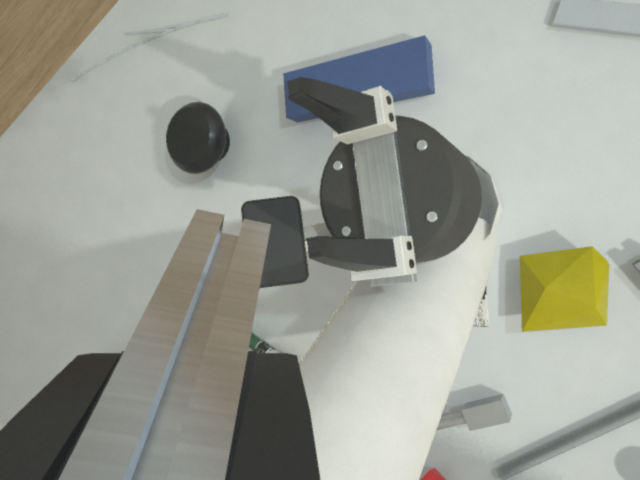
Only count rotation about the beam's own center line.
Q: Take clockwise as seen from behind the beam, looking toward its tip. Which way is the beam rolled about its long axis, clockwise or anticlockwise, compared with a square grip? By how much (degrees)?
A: Clockwise, 13.5°
